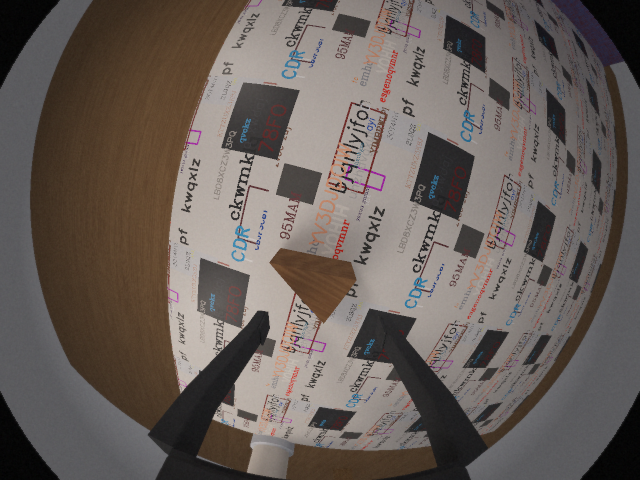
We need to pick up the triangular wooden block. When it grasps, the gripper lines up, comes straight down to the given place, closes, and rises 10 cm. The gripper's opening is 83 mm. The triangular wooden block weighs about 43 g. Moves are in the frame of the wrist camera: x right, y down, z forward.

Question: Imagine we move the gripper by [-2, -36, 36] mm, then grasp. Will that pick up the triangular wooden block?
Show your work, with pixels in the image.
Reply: Open fingertips: [274, 268] and [366, 271]
Their height above the table: 20 mm
Way in: clear.
The fingers overlap it by 25 mm from their tips.
Width at the pads: 62 mm
Once gripped, the pads press on it about 15° from head-on.
Weight: about 43 g
Center of mass: [317, 279], 10 mm horizontally from the middle of where it's gripped
The pads can hold that.
Answer: Yes

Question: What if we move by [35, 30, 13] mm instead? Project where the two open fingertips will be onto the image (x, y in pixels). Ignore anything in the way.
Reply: [314, 347] and [407, 345]

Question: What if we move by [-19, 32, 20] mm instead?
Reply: [255, 343] and [347, 349]

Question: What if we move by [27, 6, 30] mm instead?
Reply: [306, 315] and [396, 316]

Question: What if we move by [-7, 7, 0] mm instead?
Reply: [261, 327] and [367, 332]

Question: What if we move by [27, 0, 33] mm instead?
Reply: [306, 308] and [395, 308]

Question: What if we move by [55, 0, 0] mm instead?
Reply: [341, 321] and [438, 317]

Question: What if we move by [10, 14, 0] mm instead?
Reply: [283, 336] and [387, 338]

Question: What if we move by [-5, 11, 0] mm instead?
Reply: [263, 332] and [369, 336]
